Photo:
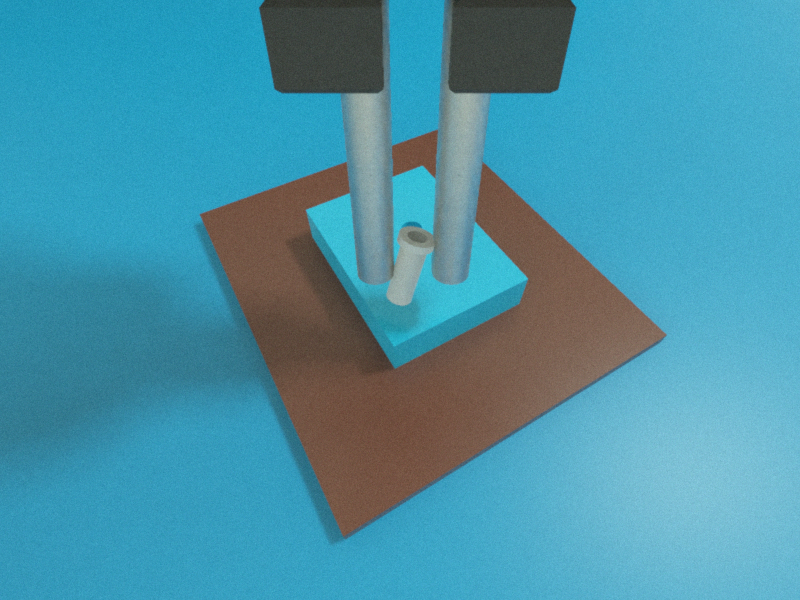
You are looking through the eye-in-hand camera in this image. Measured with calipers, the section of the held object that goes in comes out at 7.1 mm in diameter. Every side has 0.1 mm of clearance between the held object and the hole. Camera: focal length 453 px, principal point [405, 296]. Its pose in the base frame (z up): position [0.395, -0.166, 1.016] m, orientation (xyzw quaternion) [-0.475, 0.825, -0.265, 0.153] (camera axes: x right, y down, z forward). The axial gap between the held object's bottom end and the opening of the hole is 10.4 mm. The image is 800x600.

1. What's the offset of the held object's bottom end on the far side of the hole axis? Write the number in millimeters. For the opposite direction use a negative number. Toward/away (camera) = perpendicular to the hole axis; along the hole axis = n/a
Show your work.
Tip at [399, 296], hole at [411, 229]
Gap along the axis ≈ 10.4 mm
Pushed straight in, it lands at [399, 317]
Its miss has a component of 88.0 px to the near side
Scale that way ≈ 2.45 px/mm
Offset = 88.0 / 2.45 = 35.9 mm
=> -35.9
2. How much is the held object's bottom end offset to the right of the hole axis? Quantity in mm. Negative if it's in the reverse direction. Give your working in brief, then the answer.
Tip at [399, 296], hole at [411, 229]
Gap along the axis ≈ 10.4 mm
Pushed straight in, it lands at [399, 317]
Its miss has a component of 12.1 px left
Scale that way ≈ 3.14 px/mm
Offset = 12.1 / 3.14 = 3.9 mm
=> -3.9
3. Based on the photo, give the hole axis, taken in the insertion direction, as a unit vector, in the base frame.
[0.00, 0.00, -1.00]
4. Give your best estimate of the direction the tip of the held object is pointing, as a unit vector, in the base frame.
[-0.11, 0.35, -0.93]
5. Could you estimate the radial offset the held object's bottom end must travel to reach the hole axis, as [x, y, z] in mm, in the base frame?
[29.1, -21.4, 0.0]
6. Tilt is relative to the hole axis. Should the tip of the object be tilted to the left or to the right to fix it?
The tip should be tilted to the right.
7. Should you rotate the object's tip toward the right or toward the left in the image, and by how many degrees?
Toward the right, 14°
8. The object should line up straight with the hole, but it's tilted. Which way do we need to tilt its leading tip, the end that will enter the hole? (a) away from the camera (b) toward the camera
a
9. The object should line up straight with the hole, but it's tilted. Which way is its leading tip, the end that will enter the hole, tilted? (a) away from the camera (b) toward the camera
b
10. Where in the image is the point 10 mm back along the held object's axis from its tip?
[408, 267]
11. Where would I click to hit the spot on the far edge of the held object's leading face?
[398, 288]
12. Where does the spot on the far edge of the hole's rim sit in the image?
[411, 221]
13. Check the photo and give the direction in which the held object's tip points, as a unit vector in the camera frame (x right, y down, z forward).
[-0.24, 0.76, 0.60]
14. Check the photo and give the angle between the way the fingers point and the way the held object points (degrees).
15
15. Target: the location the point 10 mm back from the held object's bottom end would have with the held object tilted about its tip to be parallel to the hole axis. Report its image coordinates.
[398, 274]
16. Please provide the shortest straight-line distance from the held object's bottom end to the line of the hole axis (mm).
36.1
